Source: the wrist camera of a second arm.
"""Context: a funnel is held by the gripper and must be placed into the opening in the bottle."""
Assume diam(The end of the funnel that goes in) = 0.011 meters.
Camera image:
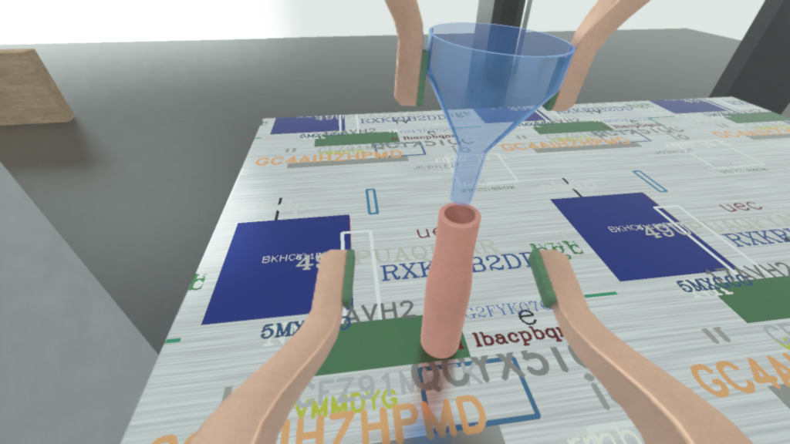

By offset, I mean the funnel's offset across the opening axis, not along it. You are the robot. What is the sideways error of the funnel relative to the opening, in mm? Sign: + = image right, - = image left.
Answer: -0.6 mm

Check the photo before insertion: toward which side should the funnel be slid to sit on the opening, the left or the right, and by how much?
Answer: The right, 0.6 mm

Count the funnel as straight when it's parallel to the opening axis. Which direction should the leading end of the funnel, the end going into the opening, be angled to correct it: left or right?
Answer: right

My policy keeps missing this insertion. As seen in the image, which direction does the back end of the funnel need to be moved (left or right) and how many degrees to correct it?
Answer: Left, 4 degrees

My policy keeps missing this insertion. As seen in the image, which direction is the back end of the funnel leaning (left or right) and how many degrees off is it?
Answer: Right, 4 degrees

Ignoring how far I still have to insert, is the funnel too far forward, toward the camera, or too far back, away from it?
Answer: It's too far back.

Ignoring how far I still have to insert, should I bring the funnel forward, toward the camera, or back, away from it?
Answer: I should bring it forward.
